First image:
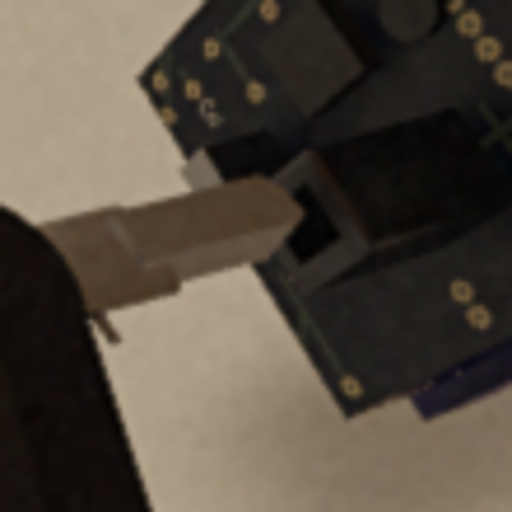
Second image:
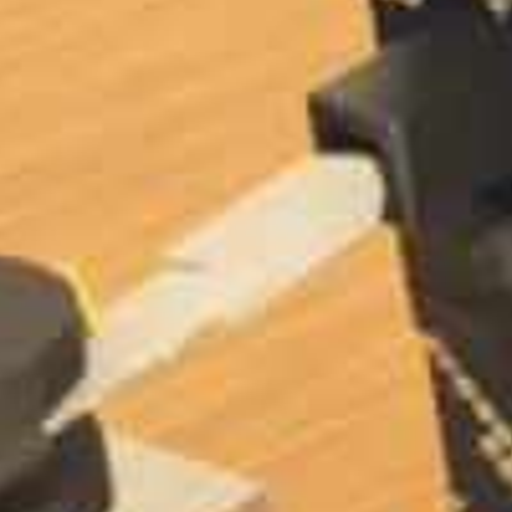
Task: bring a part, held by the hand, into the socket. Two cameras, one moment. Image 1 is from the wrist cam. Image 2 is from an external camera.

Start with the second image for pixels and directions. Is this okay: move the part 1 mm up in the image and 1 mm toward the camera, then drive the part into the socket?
Not yet. That move goes the wrong way. Tilt the part's back end 3° up in the image, pivoting on its tip. Turn it 12° clockwise, as seen from its back end. Shift the part 1 mm up in the image and 1 mm away from the camera. Then slide it straight in.
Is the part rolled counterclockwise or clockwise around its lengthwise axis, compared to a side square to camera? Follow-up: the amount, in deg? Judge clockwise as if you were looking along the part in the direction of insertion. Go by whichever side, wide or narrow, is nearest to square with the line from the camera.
Hard to tell from this view: somewhere between 33° clockwise and 3° clockwise. A closer look or another angle would help.
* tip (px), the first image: [286, 211]
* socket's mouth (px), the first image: [303, 224]
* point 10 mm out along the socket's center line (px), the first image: [206, 255]
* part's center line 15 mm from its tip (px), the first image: [139, 249]
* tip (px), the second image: [365, 173]
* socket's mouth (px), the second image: [357, 165]
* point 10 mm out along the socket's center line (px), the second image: [256, 225]
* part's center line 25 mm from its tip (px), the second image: [115, 345]
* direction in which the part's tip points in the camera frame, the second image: [0.55, -0.48, 0.68]
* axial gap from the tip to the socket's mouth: 1 mm
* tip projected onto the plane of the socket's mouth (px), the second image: [372, 169]
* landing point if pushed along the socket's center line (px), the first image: [292, 209]
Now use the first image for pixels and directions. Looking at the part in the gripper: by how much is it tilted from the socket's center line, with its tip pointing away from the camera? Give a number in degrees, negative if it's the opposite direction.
+2
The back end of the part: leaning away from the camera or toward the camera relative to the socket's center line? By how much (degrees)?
toward, 2°
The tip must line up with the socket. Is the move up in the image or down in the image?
down
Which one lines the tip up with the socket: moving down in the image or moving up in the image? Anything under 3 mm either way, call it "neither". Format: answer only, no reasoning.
neither
